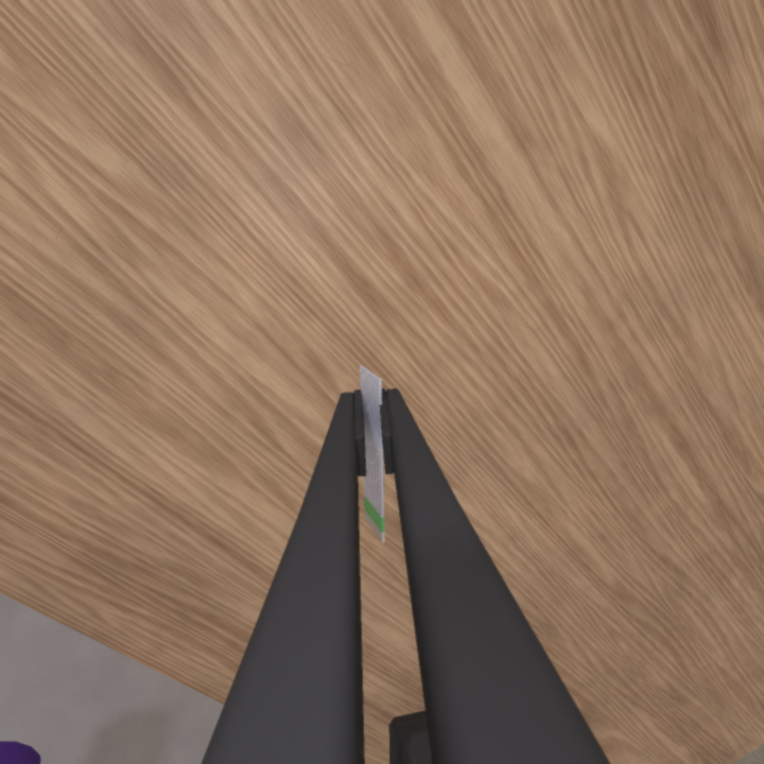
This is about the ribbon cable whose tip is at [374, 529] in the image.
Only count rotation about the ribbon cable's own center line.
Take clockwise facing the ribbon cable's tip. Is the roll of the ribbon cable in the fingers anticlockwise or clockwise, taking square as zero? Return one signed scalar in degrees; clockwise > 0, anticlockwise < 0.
23
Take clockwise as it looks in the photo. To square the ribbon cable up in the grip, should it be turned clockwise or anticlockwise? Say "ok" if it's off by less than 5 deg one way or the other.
Clockwise
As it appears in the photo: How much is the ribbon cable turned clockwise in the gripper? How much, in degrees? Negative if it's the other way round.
-23
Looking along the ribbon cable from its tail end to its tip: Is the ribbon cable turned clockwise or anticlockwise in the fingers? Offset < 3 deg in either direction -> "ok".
Anticlockwise
